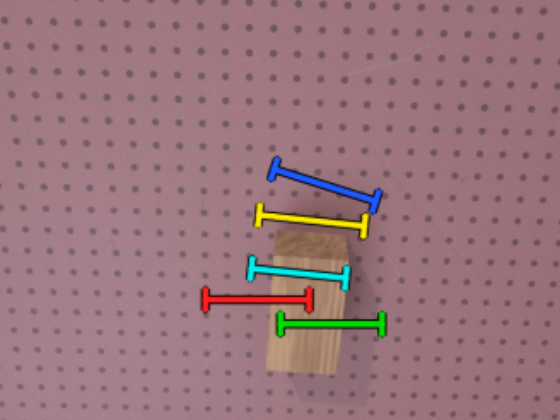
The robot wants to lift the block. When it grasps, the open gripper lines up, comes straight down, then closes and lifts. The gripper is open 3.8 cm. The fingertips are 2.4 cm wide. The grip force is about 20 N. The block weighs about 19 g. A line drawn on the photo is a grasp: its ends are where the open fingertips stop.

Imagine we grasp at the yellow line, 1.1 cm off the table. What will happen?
It's held firmly, and lifts cleanly.
